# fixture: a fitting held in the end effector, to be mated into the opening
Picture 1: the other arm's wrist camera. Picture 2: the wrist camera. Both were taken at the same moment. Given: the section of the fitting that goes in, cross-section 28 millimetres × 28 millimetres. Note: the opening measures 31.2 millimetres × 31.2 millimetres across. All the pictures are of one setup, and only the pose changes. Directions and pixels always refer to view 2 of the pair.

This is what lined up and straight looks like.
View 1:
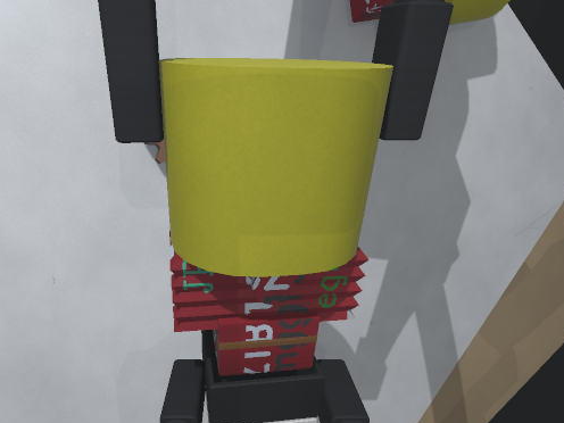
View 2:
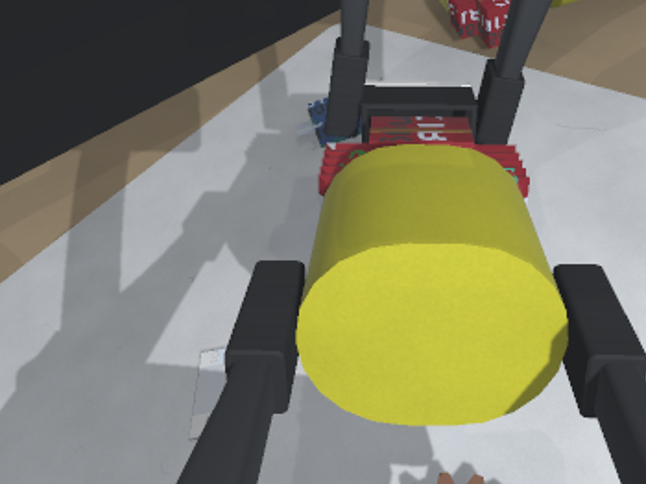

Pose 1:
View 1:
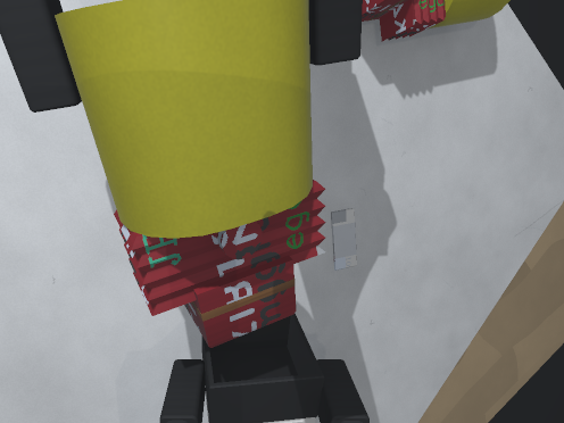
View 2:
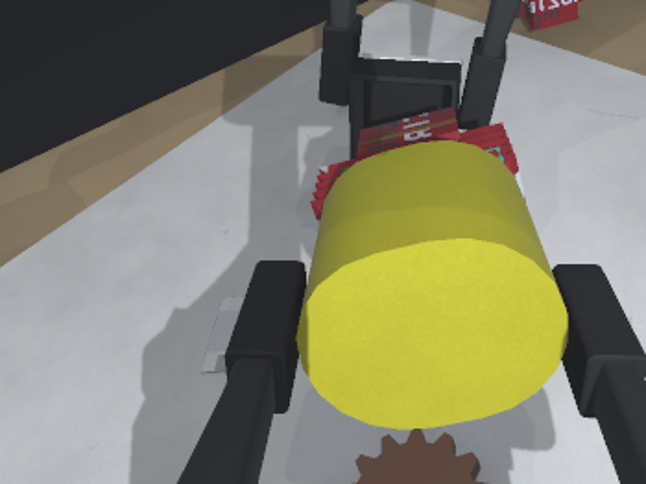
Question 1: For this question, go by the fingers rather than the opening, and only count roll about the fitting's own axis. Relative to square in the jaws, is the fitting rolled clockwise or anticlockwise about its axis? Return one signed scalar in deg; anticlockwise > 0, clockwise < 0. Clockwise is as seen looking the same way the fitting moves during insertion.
16
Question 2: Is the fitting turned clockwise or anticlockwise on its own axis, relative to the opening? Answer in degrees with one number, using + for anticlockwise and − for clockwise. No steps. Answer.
16

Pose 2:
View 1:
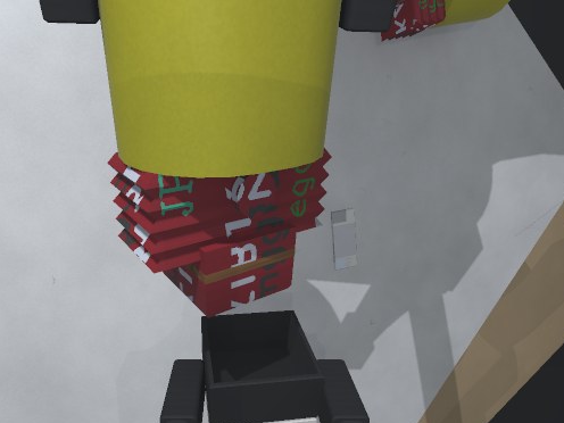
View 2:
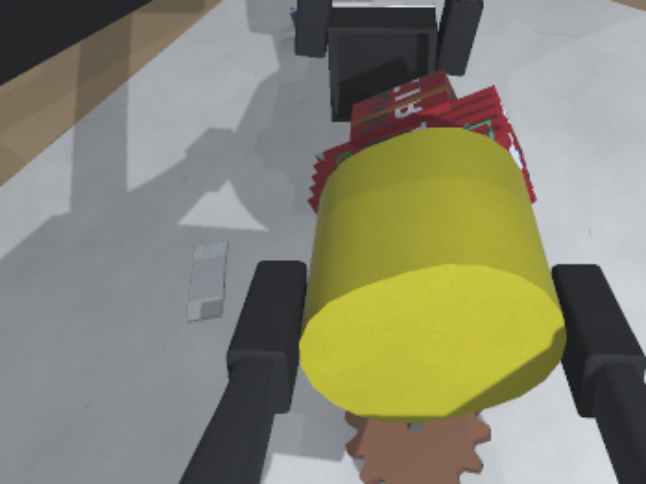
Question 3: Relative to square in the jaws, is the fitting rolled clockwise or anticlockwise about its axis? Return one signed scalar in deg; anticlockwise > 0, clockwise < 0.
25
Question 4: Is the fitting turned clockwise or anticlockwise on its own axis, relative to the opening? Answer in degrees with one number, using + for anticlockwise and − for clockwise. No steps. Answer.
25

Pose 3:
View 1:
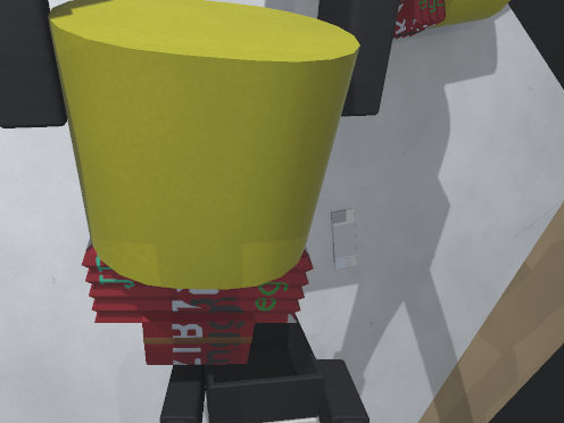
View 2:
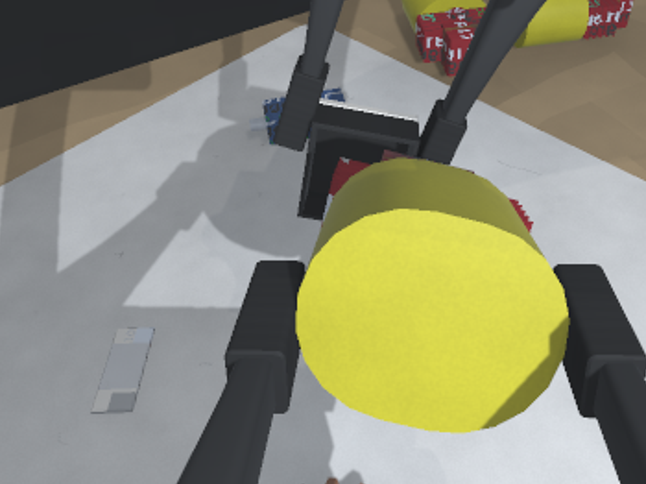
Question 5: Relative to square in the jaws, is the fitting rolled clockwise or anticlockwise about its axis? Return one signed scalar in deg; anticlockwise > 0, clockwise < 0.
-13
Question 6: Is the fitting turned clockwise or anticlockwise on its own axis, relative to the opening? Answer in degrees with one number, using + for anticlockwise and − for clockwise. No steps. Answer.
-3
